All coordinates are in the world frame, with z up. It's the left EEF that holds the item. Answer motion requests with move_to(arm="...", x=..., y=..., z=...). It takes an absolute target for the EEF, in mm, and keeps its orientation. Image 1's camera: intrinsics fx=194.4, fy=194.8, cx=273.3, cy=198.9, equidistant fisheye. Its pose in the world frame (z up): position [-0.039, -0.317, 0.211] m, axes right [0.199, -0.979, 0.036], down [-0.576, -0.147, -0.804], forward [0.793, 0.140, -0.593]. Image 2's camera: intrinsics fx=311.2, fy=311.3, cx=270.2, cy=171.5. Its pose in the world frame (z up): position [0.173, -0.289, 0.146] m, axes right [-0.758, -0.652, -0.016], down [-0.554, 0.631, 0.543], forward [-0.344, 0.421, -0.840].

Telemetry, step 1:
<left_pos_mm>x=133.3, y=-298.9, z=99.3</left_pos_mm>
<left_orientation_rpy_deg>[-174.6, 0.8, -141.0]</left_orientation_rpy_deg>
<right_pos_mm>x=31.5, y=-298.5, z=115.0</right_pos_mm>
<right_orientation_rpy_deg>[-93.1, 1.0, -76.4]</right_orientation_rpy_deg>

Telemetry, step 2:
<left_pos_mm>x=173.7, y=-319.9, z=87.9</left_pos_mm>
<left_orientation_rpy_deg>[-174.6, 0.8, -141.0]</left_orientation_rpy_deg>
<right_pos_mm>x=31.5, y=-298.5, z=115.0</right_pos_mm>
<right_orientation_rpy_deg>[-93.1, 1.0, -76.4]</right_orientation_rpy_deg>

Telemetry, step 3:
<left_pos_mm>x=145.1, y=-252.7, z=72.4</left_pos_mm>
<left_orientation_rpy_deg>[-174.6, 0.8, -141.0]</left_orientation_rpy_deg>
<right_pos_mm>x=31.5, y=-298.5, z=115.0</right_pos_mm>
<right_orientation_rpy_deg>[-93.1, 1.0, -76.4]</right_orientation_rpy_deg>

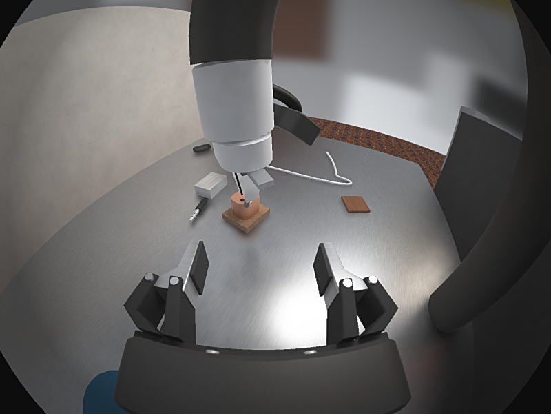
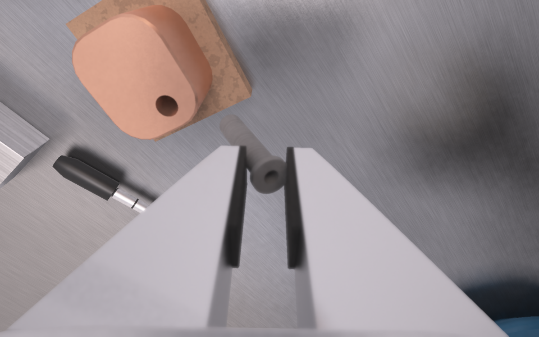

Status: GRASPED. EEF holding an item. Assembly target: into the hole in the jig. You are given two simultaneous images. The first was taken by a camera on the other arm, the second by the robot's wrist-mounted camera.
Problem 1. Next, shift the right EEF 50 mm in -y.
move_to(arm="right", x=31.5, y=-348.5, z=115.0)
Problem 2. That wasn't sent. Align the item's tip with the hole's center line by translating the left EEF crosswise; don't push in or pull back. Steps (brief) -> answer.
Now at x=145.1, y=-252.7, z=72.4
Move by x=20.1, y=12.8, z=0.0
x: 145.1 + 20.1 = 165.2
y: -252.7 + 12.8 = -239.9
z: 72.4 + 0.0 = 72.4
So: move_to(arm="left", x=165.2, y=-239.9, z=72.4)
